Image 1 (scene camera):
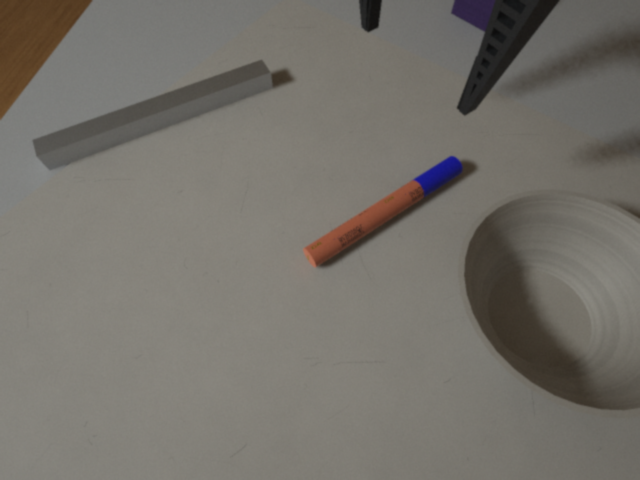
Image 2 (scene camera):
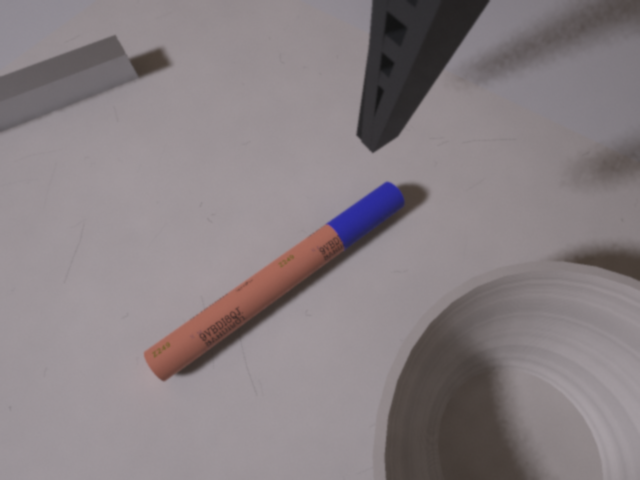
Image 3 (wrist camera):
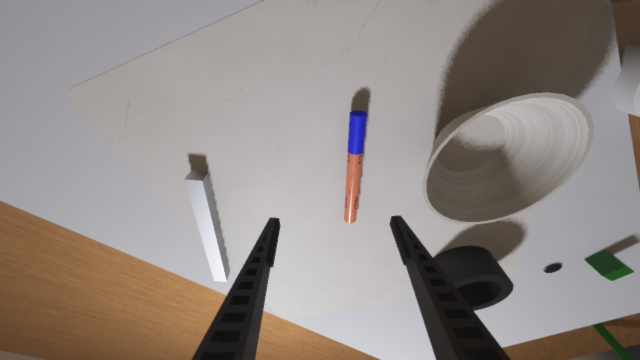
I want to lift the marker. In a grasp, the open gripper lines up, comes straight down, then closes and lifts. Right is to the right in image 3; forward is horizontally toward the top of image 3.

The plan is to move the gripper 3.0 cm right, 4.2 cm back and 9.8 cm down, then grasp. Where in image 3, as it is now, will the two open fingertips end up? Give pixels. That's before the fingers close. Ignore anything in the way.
(320, 185) and (387, 184)

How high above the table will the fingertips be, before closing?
0.7 cm

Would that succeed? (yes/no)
yes

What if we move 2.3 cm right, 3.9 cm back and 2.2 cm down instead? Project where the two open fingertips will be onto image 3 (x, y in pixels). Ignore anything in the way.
(313, 234) and (401, 232)

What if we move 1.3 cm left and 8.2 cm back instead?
(275, 284) and (360, 282)

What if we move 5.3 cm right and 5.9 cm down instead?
(346, 174) and (431, 172)

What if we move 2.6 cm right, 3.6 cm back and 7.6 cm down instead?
(317, 193) and (389, 191)

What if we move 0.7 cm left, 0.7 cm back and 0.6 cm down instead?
(273, 222) and (377, 221)

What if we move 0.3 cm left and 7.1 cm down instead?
(286, 167) and (368, 166)

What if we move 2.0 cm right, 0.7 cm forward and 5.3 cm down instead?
(310, 172) and (399, 170)

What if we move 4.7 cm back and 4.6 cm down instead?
(291, 220) and (369, 218)
